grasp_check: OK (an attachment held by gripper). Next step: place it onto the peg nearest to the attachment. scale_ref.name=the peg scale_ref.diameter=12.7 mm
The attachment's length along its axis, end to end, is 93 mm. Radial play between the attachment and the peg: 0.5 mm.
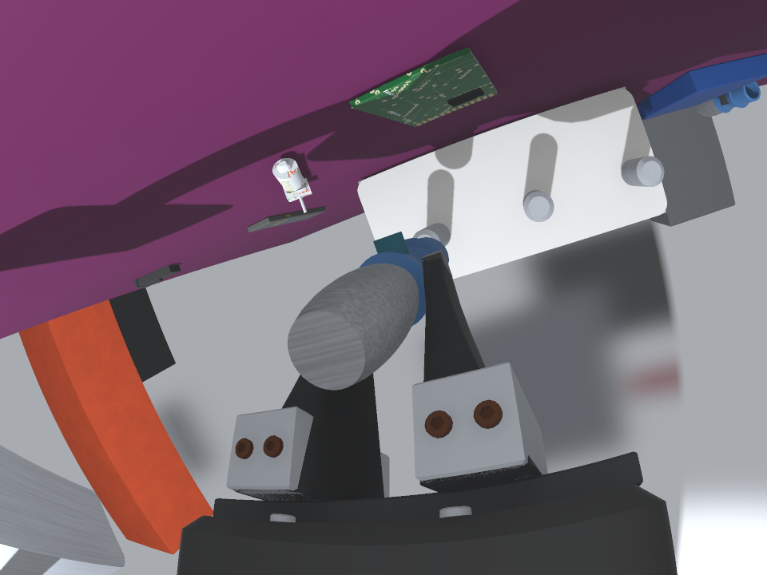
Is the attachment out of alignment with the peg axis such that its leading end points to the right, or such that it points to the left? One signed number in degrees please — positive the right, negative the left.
-2
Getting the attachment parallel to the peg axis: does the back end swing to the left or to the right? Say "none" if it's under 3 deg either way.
none
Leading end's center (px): (427, 259)
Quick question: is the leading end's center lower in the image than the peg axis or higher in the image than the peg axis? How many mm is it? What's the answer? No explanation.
Lower, 2.8 mm
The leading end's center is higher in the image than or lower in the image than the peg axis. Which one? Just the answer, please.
Lower
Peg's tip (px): (424, 244)
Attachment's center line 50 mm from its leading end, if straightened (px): (385, 293)
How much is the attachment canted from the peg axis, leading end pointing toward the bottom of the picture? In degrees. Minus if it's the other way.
1
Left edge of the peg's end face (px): (414, 243)
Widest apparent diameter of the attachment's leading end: 44 px
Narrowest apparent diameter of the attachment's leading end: 42 px
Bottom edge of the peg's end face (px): (424, 254)
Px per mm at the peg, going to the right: 2.3
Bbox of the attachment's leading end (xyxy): [405, 237, 449, 280]
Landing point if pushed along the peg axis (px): (436, 251)
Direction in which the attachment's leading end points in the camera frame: [0.28, -0.22, 0.93]
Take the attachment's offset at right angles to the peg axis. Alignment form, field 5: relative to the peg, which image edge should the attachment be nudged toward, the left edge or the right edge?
Left edge
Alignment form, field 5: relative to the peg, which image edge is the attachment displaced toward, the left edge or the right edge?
Right edge
